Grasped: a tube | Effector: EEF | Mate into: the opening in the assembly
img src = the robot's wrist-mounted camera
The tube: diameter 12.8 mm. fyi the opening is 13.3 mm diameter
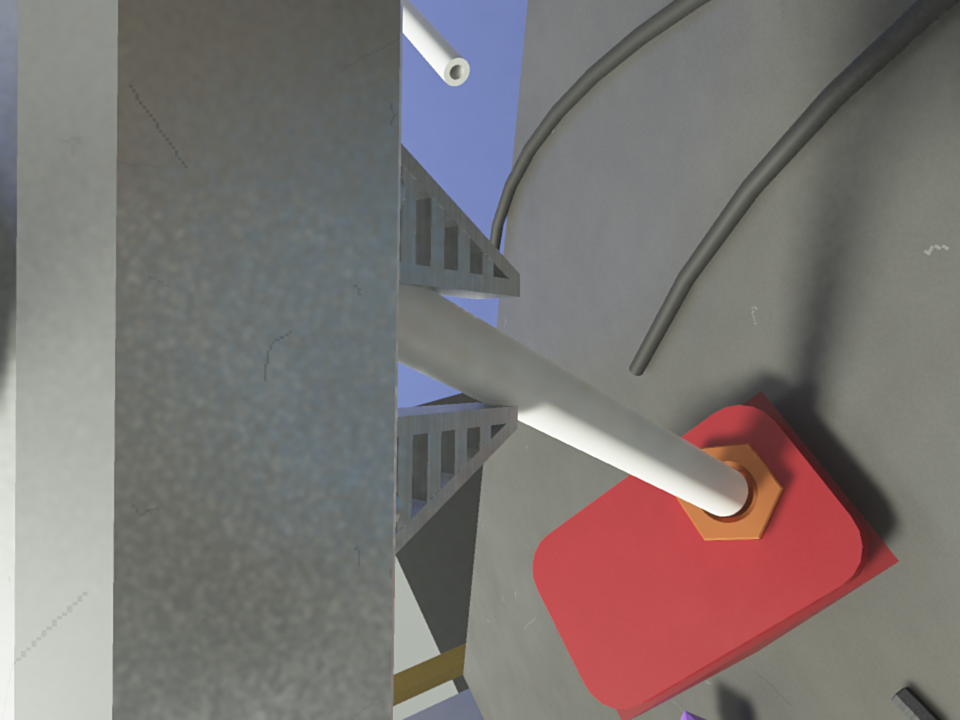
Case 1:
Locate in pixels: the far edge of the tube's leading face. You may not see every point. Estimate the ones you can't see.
(702, 486)
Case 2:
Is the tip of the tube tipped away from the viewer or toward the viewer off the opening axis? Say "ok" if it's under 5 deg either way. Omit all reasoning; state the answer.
Toward
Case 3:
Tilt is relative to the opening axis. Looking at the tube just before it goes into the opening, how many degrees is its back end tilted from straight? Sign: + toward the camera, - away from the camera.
-12°
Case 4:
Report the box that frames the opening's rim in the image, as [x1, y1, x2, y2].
[701, 466, 752, 517]
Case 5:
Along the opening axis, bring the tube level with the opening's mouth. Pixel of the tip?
(726, 492)
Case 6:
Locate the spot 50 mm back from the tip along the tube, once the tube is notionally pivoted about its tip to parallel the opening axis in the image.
(653, 472)
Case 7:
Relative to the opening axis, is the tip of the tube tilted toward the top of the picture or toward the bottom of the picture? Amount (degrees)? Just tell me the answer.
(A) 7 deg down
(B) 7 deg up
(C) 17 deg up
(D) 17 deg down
A
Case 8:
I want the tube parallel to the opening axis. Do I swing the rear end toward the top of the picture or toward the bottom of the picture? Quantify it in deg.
Down, 7 deg
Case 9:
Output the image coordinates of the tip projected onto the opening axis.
(724, 491)
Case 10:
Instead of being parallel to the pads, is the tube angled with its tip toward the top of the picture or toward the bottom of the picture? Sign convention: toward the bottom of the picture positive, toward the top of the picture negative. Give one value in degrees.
21
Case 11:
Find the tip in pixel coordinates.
(724, 491)
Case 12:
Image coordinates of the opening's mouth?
(726, 491)
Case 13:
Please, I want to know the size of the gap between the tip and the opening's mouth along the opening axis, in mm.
1.7 mm
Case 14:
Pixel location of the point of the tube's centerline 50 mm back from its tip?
(616, 433)
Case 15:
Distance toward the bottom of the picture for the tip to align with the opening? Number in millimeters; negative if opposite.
-0.1
